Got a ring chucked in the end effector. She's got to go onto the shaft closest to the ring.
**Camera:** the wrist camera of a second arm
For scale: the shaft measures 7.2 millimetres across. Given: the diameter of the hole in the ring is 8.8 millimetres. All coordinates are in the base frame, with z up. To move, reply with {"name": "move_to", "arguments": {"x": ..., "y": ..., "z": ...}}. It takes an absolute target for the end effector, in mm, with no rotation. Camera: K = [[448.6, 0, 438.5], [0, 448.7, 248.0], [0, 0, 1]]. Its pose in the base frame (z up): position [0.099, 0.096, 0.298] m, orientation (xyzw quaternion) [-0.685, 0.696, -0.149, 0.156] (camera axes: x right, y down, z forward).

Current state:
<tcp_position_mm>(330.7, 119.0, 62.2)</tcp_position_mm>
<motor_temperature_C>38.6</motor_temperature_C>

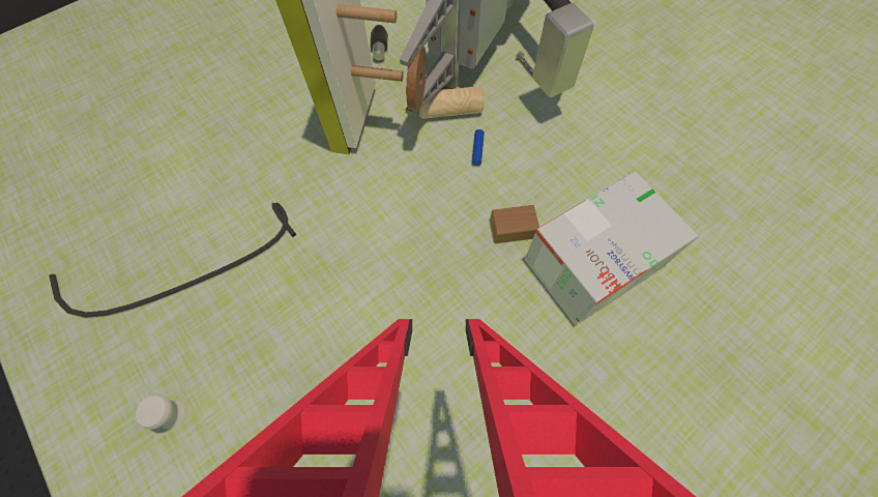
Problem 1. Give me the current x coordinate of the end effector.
330.7
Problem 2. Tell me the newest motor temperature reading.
38.6 C
